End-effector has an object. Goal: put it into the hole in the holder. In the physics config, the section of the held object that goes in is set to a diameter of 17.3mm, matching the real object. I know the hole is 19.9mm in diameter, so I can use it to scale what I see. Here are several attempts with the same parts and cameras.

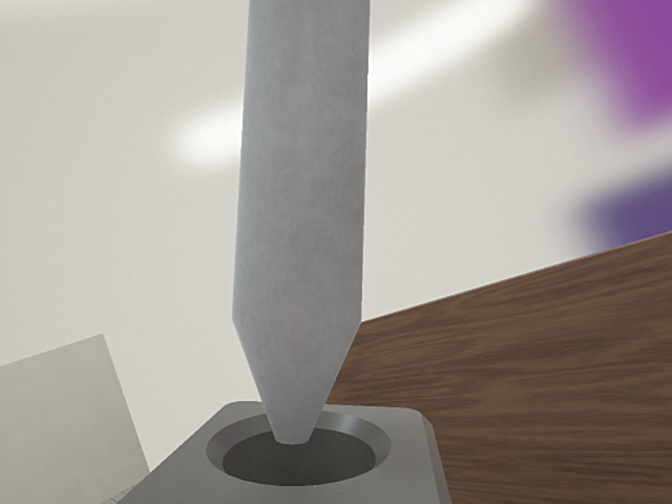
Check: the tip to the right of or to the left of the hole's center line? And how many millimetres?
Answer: 1.1 mm left
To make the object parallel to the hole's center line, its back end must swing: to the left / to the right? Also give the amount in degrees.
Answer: 2° left
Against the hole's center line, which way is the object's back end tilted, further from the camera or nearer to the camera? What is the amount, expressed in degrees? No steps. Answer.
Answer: 5° further
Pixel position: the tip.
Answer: (292, 439)
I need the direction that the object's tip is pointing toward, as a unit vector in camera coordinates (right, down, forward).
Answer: [-0.03, 0.99, -0.10]
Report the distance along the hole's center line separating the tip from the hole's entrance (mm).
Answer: 0.4

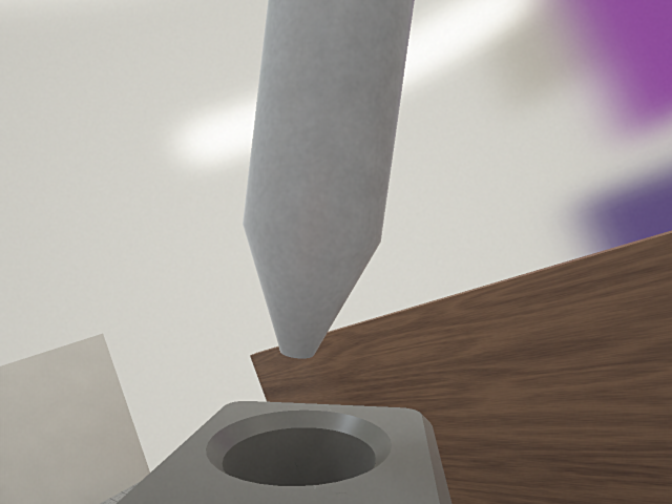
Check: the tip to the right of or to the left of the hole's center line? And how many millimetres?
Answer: 0.5 mm left
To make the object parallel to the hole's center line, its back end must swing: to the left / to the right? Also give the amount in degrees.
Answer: 7° left
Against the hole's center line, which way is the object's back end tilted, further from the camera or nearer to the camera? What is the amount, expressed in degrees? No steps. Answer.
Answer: 6° nearer
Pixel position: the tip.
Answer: (297, 352)
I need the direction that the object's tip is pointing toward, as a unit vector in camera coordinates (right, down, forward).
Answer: [-0.13, 0.99, 0.08]
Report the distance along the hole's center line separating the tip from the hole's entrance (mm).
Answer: 12.0

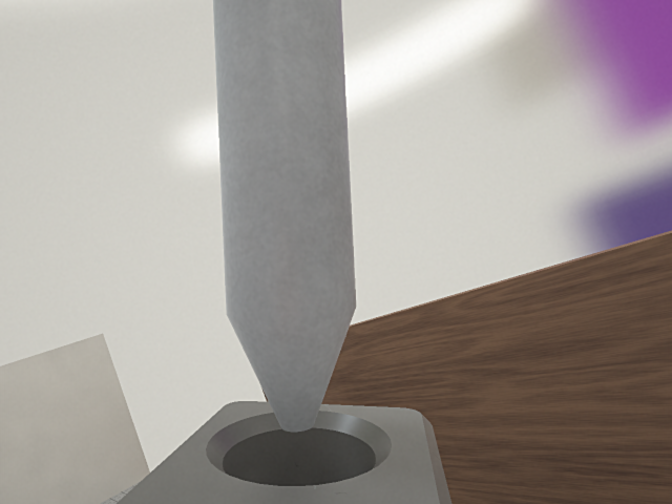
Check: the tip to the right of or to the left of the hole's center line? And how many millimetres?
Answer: 0.4 mm left
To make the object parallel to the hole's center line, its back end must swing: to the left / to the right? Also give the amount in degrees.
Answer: 3° right
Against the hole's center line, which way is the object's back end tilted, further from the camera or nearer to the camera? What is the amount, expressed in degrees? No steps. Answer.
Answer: 1° further
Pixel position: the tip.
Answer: (297, 425)
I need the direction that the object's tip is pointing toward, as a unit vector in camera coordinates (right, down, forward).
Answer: [0.05, 1.00, -0.02]
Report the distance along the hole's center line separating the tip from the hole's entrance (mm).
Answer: 1.7
